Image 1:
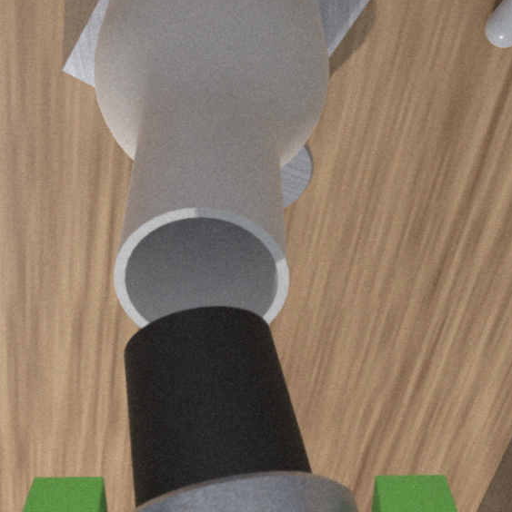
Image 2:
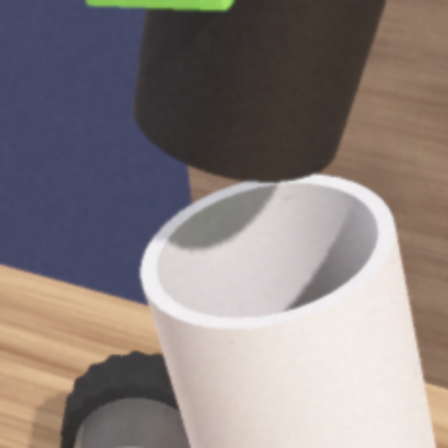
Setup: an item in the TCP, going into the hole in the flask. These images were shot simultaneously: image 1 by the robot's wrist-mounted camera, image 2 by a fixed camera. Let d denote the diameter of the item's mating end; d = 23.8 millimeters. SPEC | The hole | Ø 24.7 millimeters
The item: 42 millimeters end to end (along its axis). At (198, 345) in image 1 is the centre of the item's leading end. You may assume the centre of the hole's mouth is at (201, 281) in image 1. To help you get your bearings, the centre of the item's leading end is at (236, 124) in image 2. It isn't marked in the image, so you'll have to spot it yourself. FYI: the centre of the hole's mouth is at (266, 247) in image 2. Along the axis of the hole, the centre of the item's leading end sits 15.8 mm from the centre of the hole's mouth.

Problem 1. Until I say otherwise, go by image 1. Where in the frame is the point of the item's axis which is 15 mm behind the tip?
(215, 439)

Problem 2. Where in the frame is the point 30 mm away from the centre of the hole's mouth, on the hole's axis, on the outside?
(195, 414)

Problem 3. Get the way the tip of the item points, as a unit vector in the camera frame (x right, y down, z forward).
[-0.18, -0.81, 0.56]

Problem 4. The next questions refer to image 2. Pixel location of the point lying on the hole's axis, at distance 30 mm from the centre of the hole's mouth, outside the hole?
(207, 2)

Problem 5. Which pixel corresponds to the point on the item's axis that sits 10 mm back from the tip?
(255, 38)

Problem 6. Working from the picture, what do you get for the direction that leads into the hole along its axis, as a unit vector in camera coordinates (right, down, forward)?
[0.20, 0.74, 0.65]

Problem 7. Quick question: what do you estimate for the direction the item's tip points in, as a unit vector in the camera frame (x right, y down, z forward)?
[-0.20, 0.75, 0.63]

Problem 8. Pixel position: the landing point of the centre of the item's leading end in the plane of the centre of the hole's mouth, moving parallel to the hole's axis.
(266, 248)

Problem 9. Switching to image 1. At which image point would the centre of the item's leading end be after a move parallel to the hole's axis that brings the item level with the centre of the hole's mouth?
(201, 281)

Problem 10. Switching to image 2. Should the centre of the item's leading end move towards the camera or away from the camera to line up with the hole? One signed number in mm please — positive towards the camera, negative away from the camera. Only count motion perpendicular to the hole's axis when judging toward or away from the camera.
0
